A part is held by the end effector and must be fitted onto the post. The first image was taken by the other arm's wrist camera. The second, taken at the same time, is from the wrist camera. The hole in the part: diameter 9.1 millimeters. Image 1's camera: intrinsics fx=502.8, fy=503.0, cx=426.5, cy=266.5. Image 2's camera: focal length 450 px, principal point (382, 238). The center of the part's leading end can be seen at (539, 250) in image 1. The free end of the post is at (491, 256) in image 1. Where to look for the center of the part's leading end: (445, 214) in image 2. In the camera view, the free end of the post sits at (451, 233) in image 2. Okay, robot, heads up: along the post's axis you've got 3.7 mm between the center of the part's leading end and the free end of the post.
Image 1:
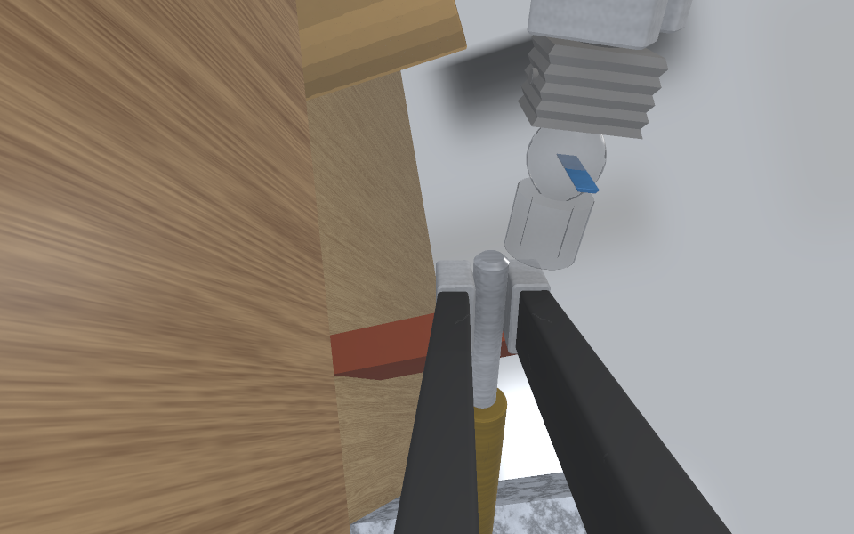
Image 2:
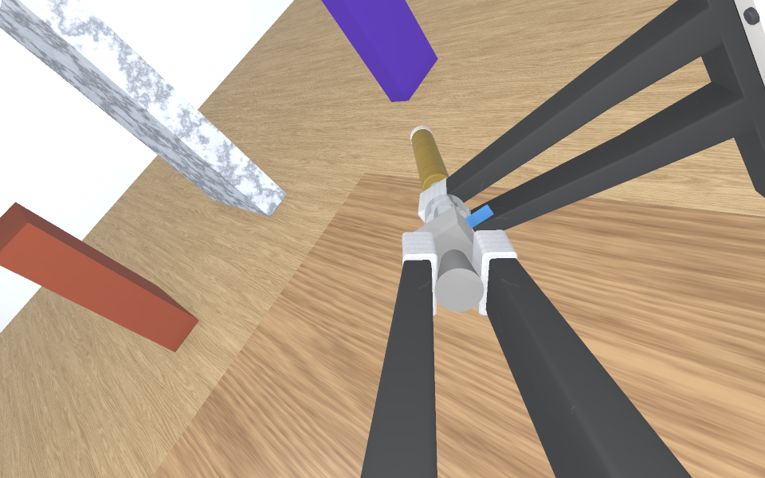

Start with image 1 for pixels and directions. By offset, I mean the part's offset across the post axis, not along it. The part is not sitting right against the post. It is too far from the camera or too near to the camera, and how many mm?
Too near to the camera, by 1.3 mm.

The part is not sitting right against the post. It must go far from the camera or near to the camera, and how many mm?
Far from the camera, by 1.3 mm.

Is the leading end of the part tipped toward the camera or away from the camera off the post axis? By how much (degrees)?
2° toward

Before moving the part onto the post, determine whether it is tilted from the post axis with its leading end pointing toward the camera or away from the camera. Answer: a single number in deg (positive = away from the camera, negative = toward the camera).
-2

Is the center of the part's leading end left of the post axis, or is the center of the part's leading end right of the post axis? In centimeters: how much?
1.07 cm right
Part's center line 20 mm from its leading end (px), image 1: (562, 168)
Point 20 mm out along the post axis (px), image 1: (497, 178)
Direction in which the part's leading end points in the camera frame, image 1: [-0.11, 0.83, 0.55]
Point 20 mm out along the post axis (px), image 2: (458, 257)
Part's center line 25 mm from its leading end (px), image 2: (449, 237)
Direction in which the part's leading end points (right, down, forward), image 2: [0.07, -0.37, 0.93]
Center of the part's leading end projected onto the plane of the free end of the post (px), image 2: (444, 210)
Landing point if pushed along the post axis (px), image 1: (537, 263)

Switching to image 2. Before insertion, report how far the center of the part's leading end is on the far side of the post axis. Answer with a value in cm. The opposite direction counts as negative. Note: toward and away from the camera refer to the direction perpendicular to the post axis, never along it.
-1.08

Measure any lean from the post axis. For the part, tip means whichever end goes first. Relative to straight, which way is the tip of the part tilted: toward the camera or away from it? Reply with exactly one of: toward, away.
away

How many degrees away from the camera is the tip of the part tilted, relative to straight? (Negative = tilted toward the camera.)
7°
